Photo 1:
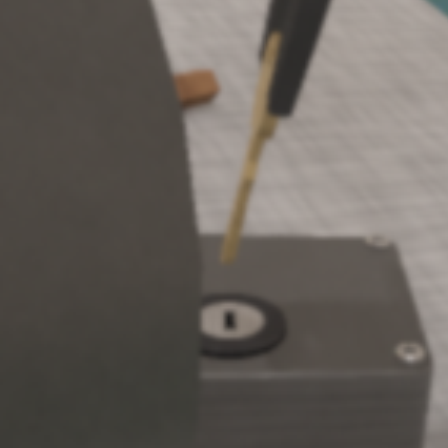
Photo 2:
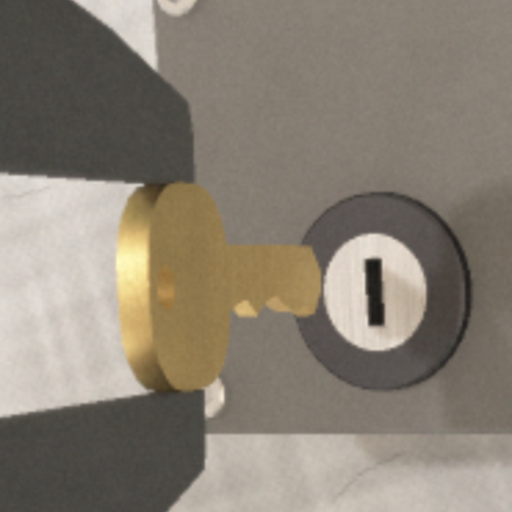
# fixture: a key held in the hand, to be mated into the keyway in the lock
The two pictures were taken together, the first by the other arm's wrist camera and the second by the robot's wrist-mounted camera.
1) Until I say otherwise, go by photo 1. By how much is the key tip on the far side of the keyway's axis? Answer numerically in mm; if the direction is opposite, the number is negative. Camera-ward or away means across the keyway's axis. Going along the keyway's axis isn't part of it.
2

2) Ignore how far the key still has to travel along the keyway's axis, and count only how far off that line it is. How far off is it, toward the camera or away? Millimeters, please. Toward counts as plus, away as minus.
-2 mm

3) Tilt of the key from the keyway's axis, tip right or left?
Left

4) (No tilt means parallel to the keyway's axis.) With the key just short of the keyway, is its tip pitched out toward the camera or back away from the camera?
Out toward the camera

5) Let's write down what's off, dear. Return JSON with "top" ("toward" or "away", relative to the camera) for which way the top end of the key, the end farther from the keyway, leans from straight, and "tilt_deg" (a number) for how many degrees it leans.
{"top": "away", "tilt_deg": 3}

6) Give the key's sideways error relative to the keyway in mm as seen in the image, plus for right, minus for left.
-1 mm

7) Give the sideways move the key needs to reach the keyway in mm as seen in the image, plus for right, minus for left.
+1 mm
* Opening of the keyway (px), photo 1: [229, 320]
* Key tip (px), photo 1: [226, 261]
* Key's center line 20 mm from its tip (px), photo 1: [248, 175]
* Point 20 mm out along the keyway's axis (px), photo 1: [232, 237]
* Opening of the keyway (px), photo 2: [374, 292]
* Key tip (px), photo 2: [312, 281]
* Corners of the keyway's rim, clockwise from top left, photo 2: [363, 258], [381, 257], [385, 326], [368, 327]
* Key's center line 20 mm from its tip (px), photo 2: [249, 283]
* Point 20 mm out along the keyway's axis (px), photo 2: [289, 304]
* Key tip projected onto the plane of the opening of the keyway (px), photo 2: [366, 274]
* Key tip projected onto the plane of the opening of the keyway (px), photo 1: [224, 314]
